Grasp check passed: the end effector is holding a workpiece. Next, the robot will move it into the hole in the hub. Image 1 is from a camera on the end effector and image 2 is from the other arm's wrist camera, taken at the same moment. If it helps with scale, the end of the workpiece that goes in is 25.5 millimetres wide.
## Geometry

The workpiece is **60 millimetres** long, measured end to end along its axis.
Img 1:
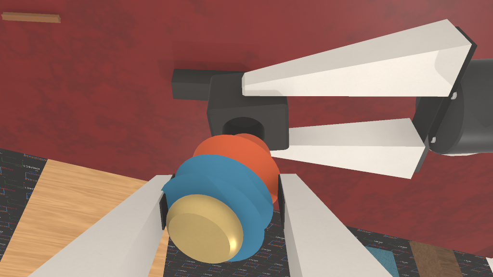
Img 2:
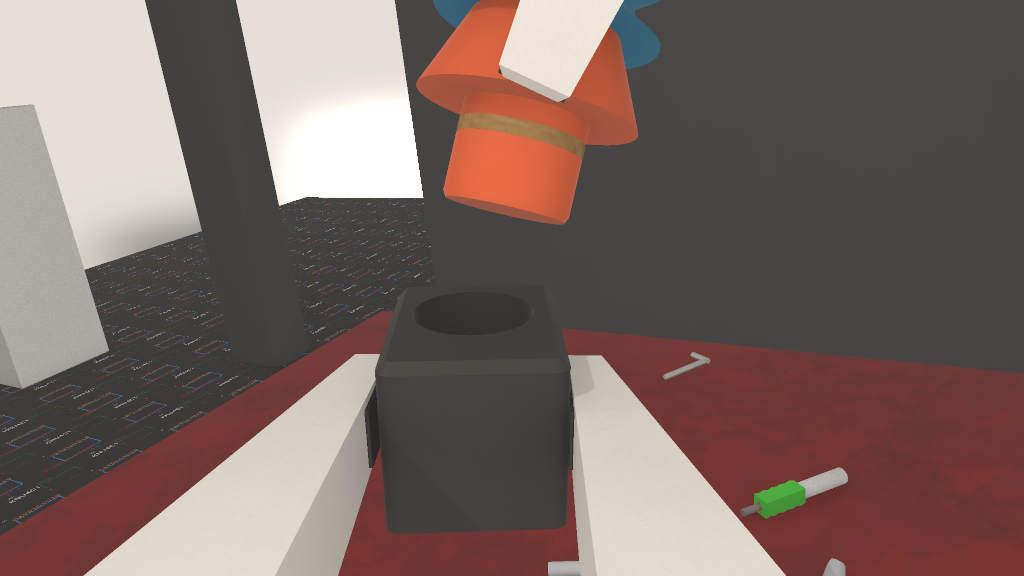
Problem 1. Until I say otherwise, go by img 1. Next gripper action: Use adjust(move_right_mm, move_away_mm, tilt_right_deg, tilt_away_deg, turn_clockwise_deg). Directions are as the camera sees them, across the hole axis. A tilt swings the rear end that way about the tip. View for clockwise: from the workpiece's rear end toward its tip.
adjust(-2.7, 7.1, 18, 13, 0)
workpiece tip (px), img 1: (248, 153)
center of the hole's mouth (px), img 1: (243, 133)
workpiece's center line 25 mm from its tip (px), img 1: (231, 182)
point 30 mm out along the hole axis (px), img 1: (242, 173)
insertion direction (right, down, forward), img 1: [0.00, -0.69, 0.72]
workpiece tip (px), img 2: (504, 210)
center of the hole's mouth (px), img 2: (473, 311)
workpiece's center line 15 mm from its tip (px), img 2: (521, 136)
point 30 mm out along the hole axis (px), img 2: (469, 171)
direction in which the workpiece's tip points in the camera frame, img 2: [-0.22, 0.97, 0.02]
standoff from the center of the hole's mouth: 22.7 mm
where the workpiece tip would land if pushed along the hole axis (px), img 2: (505, 317)
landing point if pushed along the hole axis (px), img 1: (248, 124)

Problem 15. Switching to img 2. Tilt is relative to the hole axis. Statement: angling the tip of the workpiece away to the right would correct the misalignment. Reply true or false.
true

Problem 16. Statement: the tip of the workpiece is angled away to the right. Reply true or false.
false
